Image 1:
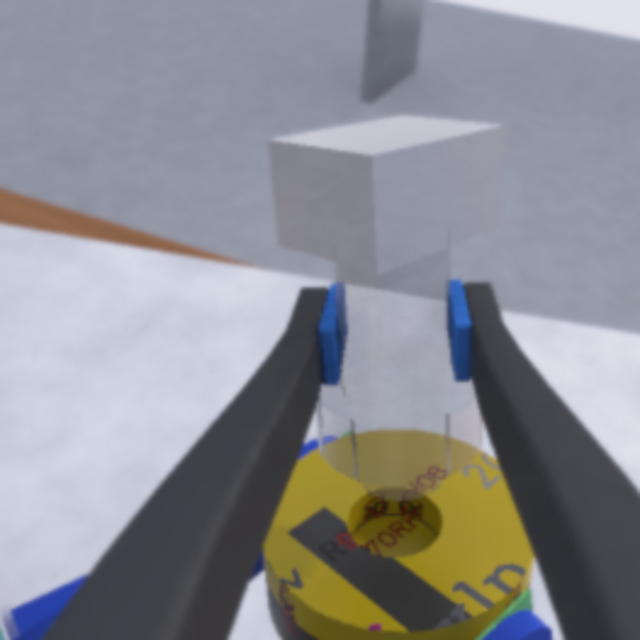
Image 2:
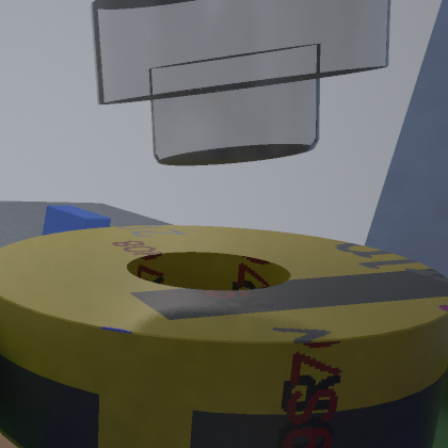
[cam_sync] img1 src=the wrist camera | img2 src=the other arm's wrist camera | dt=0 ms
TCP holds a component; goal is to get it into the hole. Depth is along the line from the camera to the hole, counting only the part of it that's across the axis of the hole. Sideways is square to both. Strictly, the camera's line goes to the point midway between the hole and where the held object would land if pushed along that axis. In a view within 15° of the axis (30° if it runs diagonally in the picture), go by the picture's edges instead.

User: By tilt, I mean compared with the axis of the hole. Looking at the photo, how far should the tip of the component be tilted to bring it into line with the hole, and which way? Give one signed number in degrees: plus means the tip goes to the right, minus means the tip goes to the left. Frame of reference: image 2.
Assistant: -5°

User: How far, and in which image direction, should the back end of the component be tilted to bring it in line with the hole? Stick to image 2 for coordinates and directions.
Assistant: 5° to the right
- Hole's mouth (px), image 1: [395, 520]
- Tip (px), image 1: [402, 470]
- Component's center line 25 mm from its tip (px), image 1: [397, 339]
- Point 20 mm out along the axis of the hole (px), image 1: [396, 431]
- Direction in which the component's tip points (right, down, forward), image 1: [0.03, 0.93, 0.36]
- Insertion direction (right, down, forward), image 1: [-0.02, 0.90, 0.43]
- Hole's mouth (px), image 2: [205, 269]
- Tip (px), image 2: [232, 154]
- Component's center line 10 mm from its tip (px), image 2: [230, 58]
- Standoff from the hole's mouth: 12.9 mm
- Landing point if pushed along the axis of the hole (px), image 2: [223, 269]
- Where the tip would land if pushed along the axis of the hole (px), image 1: [400, 527]

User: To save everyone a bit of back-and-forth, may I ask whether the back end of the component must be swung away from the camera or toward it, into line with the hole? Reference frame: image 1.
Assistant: Toward

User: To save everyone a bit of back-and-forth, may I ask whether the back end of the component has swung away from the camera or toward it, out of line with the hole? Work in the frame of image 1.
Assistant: Away
